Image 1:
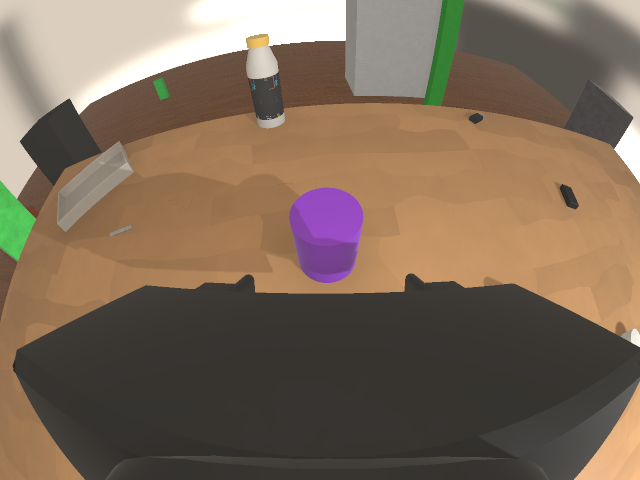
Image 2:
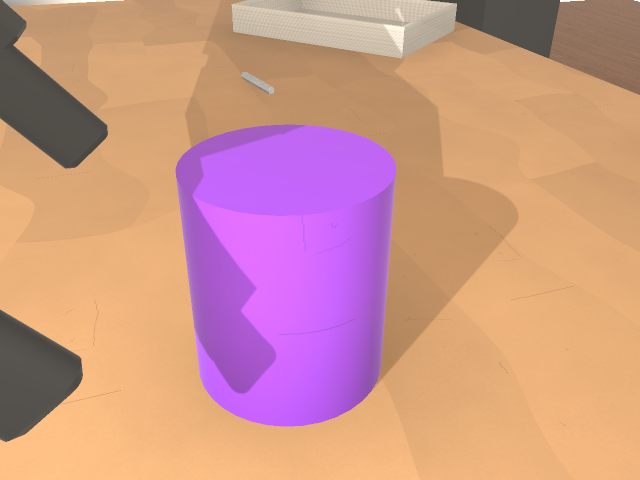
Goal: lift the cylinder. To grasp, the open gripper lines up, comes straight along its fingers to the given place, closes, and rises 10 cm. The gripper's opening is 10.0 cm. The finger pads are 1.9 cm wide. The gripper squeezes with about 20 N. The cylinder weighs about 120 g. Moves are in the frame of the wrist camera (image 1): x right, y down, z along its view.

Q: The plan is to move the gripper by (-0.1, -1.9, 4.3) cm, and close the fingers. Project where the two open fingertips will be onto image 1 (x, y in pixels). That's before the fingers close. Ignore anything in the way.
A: (266, 255) and (386, 254)

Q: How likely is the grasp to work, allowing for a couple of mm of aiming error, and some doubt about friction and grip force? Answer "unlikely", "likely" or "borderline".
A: borderline
